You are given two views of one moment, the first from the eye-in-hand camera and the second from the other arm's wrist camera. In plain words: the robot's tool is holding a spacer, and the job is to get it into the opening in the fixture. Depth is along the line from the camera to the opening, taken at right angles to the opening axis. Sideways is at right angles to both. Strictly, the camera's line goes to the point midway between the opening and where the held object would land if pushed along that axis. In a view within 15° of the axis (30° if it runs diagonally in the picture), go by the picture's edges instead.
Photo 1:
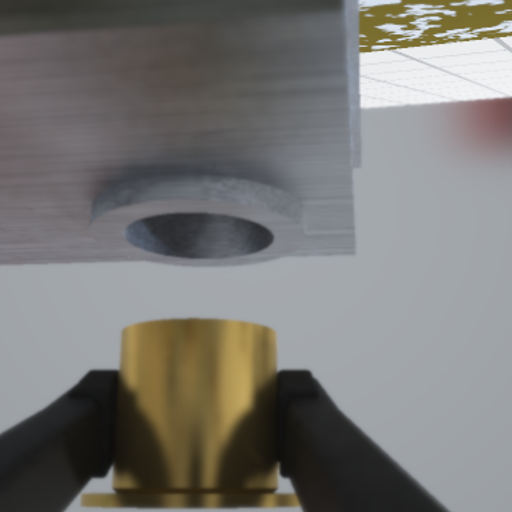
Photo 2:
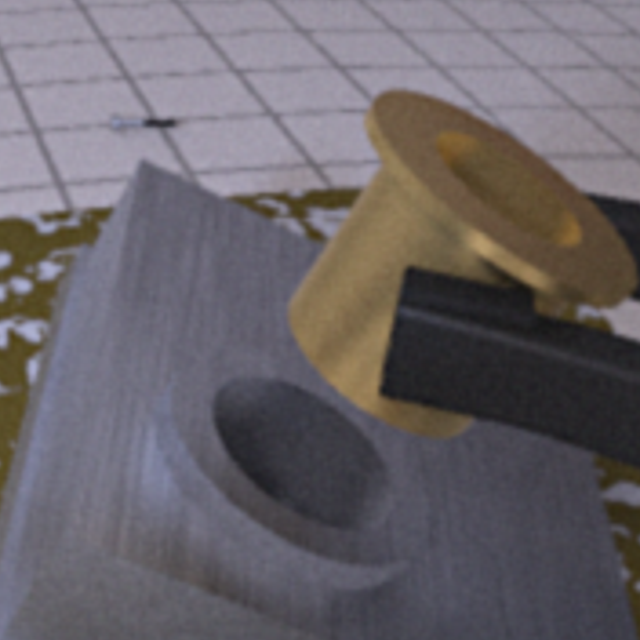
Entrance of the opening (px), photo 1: [199, 237]
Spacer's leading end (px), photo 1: [199, 334]
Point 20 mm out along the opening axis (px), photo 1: [195, 337]
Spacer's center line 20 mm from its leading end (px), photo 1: [196, 444]
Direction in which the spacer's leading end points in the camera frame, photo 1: [0.00, -0.94, 0.35]
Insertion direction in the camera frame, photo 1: [0.01, -0.93, 0.35]
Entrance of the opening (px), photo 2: [305, 449]
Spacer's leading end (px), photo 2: [383, 358]
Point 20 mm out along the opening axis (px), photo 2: [379, 349]
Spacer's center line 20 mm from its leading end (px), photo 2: [465, 247]
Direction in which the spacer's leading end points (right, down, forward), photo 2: [-0.42, 0.61, 0.67]
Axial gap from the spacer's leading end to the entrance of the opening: 19.6 mm
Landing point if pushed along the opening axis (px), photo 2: [310, 456]
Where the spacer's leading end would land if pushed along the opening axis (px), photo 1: [203, 236]
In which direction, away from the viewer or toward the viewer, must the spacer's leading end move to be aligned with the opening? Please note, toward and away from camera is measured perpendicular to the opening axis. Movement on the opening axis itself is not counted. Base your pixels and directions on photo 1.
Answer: Away
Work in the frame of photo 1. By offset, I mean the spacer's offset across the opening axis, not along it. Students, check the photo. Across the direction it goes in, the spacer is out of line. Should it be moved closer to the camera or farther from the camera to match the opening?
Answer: Farther
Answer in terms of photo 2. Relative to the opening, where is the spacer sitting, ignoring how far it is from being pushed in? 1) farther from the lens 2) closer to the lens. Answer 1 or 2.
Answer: 2
